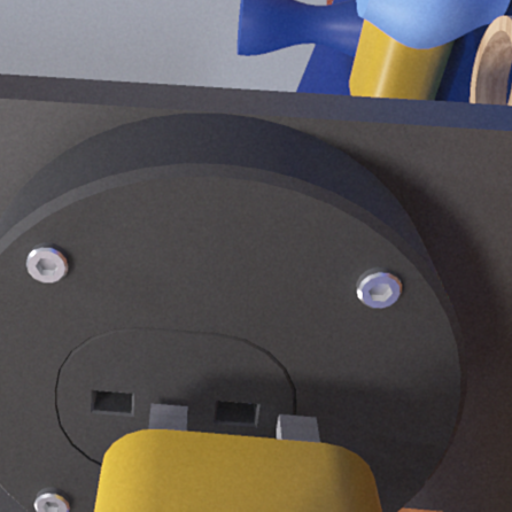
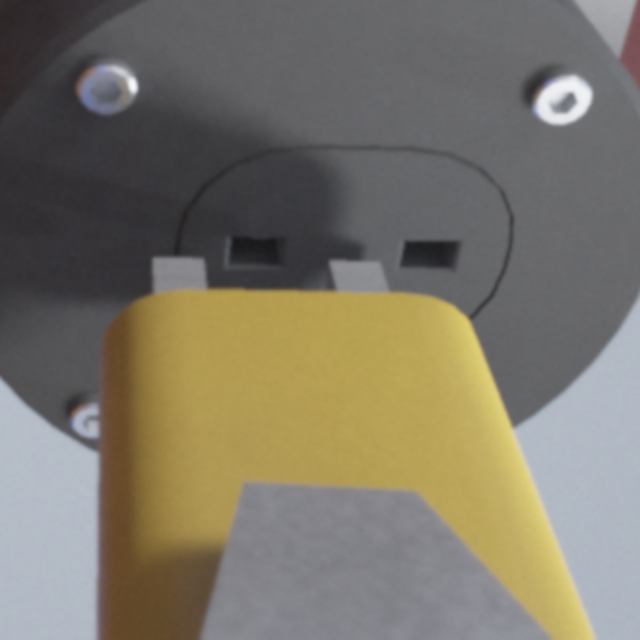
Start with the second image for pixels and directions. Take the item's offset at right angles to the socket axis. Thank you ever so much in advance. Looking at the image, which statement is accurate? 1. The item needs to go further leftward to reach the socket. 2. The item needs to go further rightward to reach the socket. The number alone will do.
2
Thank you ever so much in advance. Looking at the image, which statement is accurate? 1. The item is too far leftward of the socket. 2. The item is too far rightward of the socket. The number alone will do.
1
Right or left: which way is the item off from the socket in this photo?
It's off to the left.
